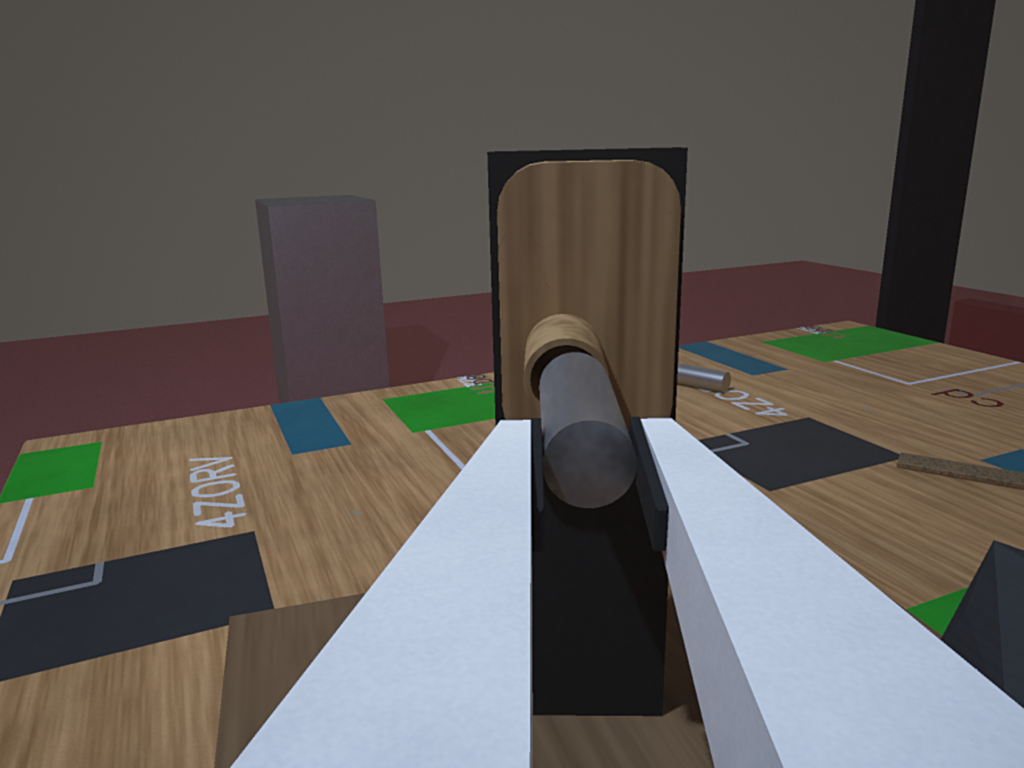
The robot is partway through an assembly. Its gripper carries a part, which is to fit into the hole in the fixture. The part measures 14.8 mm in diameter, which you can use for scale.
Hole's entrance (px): (566, 379)
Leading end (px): (574, 386)
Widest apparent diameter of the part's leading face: 70 px
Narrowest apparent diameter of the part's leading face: 66 px
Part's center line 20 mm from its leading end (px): (580, 416)
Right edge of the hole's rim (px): (601, 375)
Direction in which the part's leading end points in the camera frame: [0.02, -0.28, 0.96]
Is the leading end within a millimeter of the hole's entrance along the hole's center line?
No
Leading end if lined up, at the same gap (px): (566, 387)
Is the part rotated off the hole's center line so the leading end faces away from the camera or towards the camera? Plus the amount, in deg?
1° away
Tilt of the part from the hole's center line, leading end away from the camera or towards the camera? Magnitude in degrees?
1° away
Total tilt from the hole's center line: 1°
